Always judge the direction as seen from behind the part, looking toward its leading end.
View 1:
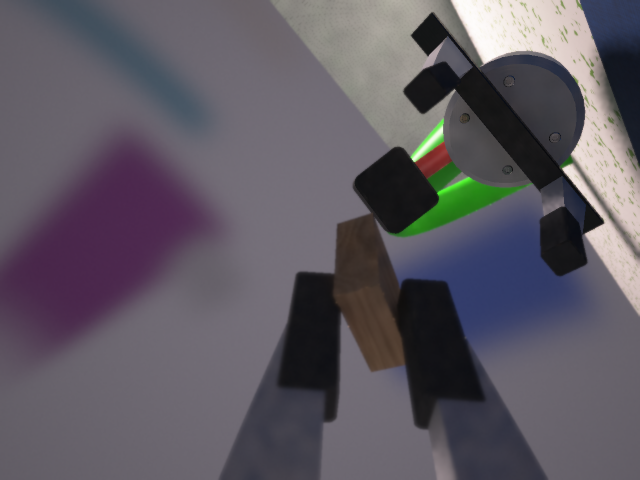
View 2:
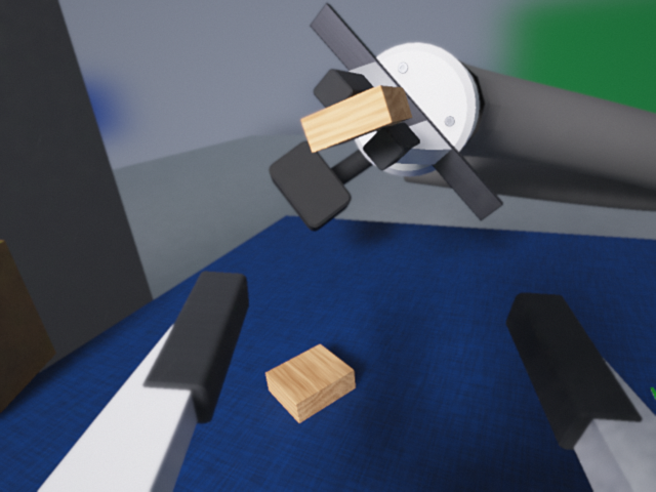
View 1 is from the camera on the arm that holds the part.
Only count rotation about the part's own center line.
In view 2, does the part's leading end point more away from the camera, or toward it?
toward

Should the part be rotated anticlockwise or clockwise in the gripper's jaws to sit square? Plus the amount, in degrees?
clockwise, 24°

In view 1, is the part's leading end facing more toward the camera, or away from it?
away

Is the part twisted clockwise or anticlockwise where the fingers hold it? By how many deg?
anticlockwise, 24°
